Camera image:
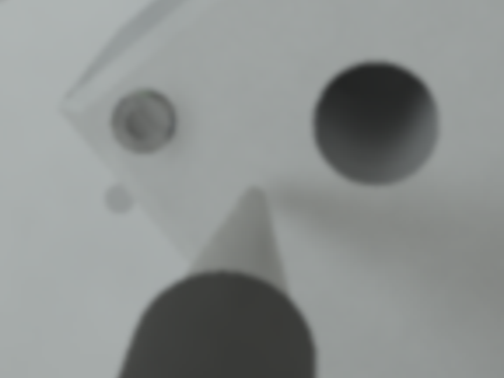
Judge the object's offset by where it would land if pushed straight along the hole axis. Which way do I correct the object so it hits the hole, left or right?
right
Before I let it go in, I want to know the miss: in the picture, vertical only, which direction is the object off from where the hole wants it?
Down
